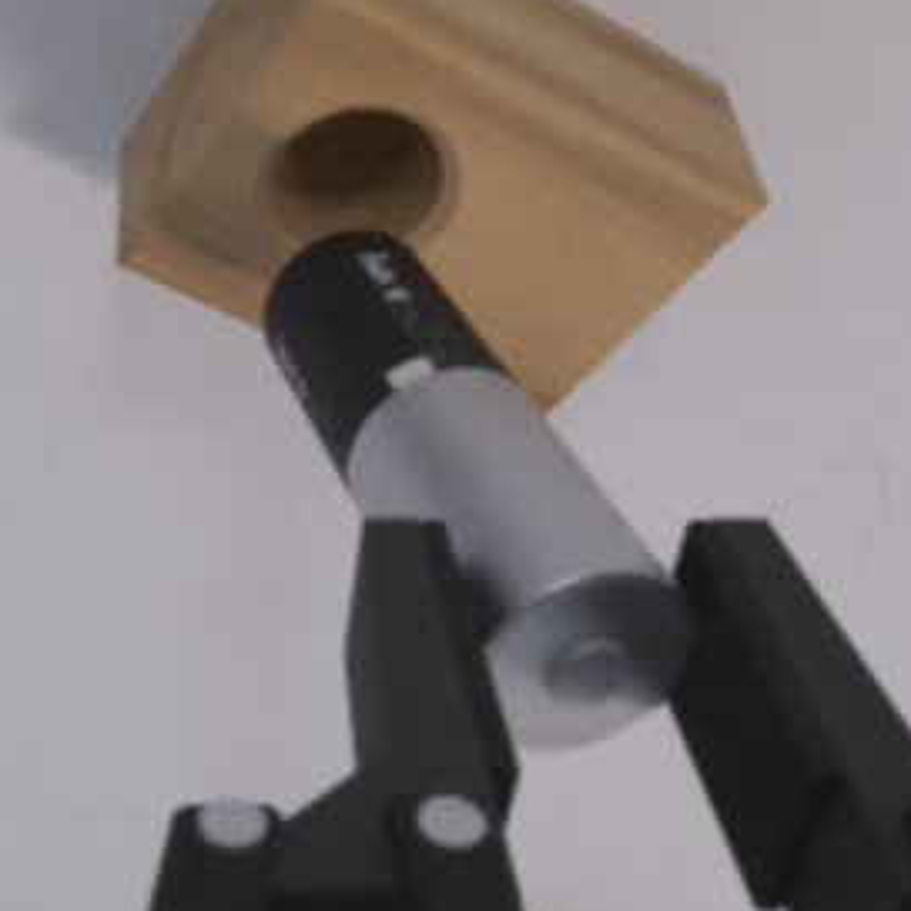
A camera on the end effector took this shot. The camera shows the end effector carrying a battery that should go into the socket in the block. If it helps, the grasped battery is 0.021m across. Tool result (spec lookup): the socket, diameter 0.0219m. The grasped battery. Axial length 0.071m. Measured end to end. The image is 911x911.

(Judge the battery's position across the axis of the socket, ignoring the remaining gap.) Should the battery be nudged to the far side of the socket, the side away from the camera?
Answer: No

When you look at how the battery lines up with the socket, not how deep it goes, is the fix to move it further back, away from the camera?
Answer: No

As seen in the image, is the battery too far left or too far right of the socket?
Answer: Too far left

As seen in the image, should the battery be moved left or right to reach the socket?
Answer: Right

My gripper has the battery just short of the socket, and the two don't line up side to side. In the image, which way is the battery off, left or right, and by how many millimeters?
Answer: Left, 3.1 mm

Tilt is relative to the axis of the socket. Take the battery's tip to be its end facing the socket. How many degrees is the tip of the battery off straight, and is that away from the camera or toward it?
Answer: 10°, away from the camera

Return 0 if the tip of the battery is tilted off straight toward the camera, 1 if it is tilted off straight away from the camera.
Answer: 1

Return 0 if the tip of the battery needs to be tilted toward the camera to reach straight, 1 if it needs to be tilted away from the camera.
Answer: 0

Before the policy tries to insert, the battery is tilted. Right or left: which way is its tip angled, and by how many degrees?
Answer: Left, 15 degrees

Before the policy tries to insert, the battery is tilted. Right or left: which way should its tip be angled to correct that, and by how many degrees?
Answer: Right, 15 degrees

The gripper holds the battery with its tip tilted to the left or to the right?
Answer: The tip is tilted to the left.
